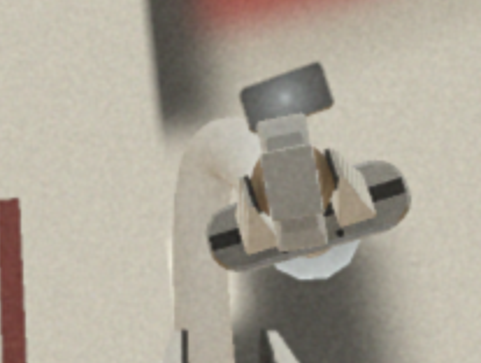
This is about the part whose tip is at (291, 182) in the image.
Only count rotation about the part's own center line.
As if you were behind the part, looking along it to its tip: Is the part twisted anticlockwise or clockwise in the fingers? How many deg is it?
Anticlockwise, 8°
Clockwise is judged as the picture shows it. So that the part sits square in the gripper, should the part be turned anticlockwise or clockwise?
Anticlockwise
